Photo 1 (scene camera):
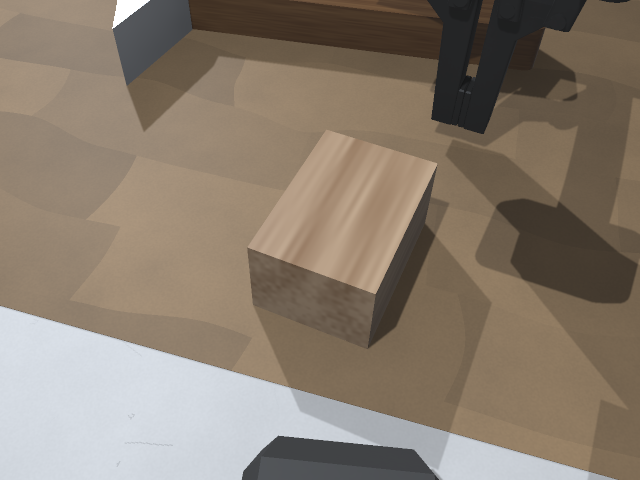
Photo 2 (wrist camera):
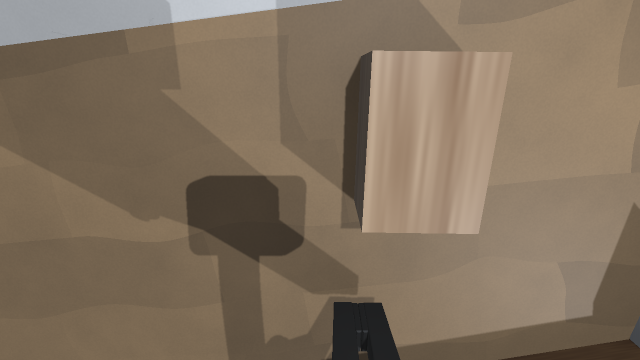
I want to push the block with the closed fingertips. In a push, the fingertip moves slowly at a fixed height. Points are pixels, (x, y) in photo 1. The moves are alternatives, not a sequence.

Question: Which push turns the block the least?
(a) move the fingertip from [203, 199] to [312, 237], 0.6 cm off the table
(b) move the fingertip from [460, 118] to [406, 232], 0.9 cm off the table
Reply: (a)

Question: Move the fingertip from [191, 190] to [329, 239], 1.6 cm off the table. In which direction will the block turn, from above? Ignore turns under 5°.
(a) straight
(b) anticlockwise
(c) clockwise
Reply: b

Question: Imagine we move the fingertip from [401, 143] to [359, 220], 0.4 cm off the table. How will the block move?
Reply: It slides along with almost no turn.

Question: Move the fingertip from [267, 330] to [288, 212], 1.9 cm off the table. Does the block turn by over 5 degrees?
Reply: Yes.

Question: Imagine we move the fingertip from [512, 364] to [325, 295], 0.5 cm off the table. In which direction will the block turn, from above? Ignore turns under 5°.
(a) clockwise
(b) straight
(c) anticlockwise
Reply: a

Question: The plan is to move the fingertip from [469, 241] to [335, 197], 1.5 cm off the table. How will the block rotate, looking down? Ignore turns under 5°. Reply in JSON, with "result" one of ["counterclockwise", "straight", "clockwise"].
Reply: {"result": "counterclockwise"}

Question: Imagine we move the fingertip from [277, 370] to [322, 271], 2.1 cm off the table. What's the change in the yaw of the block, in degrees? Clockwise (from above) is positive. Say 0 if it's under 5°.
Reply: 0

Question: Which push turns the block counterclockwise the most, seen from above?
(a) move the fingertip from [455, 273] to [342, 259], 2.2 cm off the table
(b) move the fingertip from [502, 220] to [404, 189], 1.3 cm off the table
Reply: (b)
